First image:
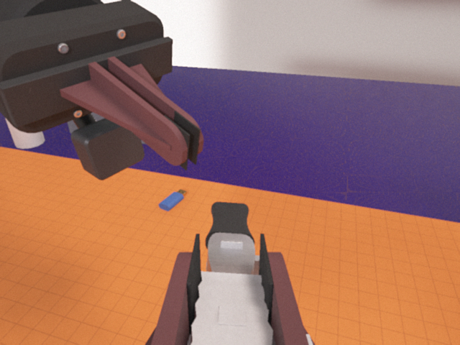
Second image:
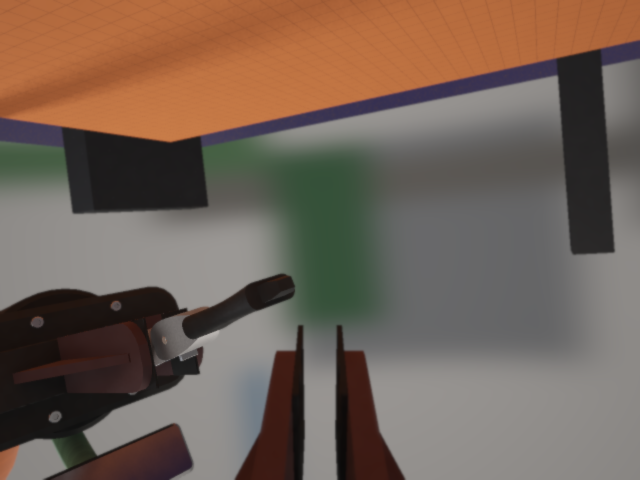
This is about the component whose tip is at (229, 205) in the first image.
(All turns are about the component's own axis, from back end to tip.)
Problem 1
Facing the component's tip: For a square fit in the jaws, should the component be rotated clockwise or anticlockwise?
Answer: clockwise
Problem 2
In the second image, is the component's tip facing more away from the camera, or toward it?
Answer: toward
